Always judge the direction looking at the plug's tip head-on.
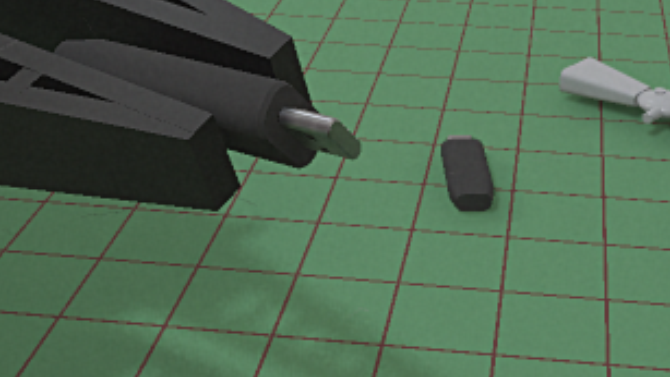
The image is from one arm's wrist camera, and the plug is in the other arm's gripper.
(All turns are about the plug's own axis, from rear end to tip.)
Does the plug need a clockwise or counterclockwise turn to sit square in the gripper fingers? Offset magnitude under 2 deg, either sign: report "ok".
Clockwise

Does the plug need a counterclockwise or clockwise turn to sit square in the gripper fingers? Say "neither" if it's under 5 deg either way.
Clockwise
